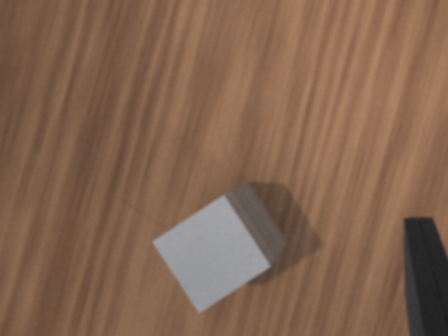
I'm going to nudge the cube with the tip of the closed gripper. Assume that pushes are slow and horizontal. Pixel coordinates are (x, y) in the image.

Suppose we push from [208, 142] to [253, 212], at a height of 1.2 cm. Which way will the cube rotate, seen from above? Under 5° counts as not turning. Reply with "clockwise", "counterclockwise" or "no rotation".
clockwise
